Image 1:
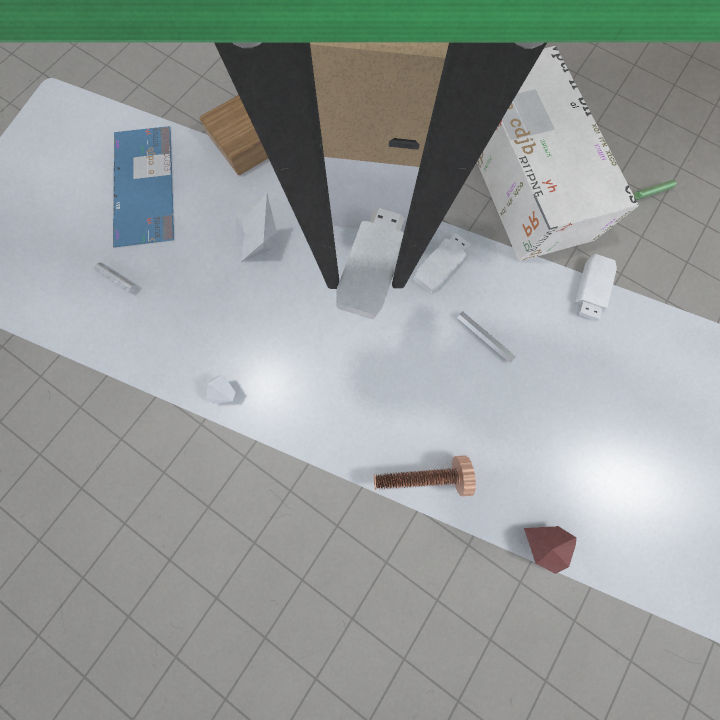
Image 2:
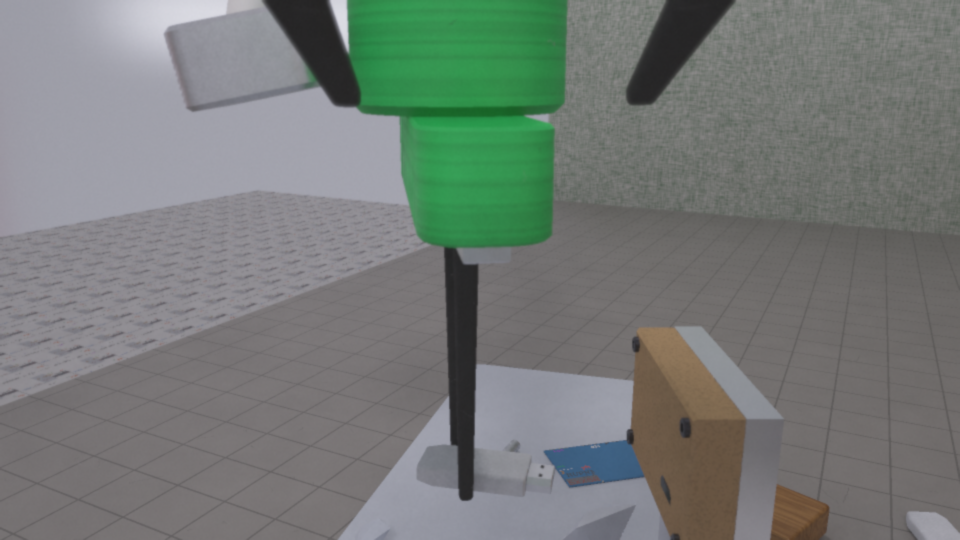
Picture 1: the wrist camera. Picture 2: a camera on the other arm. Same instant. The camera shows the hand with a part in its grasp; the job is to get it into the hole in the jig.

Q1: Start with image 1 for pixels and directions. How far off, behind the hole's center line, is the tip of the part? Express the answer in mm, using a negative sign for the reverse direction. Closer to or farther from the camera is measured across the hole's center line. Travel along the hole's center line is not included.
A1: -2
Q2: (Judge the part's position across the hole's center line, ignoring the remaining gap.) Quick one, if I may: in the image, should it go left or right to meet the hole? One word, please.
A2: right
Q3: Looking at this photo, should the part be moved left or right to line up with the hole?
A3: It should be moved right.
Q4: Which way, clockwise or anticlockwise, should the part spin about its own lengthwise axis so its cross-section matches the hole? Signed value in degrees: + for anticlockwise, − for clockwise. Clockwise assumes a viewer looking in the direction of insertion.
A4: 0
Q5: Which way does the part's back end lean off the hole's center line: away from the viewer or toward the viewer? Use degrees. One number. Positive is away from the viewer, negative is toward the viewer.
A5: -1
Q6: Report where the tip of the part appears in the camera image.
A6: (389, 213)
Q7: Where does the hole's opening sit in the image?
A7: (404, 143)
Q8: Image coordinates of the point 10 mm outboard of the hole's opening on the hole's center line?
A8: (402, 161)
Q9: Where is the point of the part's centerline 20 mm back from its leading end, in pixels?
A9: (375, 252)
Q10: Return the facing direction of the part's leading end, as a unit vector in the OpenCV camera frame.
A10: [0.31, -0.93, 0.21]
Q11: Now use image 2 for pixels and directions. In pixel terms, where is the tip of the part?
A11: (553, 478)
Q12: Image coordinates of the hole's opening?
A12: (665, 488)
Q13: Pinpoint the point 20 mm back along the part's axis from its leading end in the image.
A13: (497, 471)
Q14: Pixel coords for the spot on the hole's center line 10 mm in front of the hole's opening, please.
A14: (637, 488)
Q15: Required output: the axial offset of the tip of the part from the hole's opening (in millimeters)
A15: 40 mm
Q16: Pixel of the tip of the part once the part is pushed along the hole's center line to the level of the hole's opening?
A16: (663, 478)
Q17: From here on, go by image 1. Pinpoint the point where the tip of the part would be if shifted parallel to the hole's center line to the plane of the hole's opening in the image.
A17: (397, 139)
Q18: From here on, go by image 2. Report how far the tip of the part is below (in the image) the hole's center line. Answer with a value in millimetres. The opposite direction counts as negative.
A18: -3
